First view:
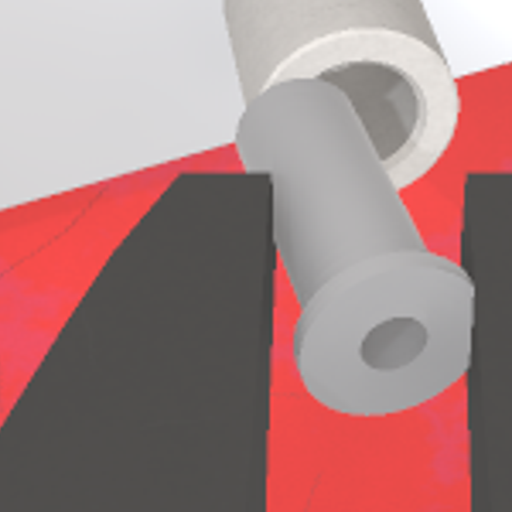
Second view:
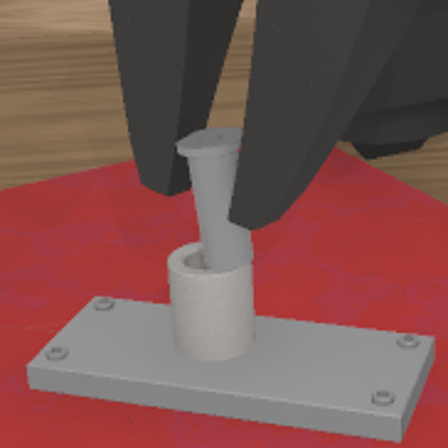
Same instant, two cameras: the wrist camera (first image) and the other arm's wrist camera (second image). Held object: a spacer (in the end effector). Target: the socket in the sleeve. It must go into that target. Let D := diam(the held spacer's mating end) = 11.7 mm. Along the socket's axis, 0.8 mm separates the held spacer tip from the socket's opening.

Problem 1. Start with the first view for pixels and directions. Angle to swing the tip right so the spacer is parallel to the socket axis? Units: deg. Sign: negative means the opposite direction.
+6
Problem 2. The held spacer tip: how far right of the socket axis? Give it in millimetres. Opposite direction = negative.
-6
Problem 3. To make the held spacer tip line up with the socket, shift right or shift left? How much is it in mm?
6 mm right
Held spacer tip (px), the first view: [296, 130]
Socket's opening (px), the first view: [357, 122]
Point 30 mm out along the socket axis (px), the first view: [424, 330]
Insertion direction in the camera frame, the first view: [-0.19, -0.64, 0.74]
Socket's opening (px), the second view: [209, 257]
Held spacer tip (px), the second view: [229, 259]
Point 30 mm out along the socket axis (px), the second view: [201, 141]
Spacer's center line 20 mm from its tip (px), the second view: [217, 181]
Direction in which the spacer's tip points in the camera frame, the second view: [0.11, 0.93, 0.36]
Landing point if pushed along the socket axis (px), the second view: [229, 262]
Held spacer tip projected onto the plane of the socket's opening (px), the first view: [294, 126]
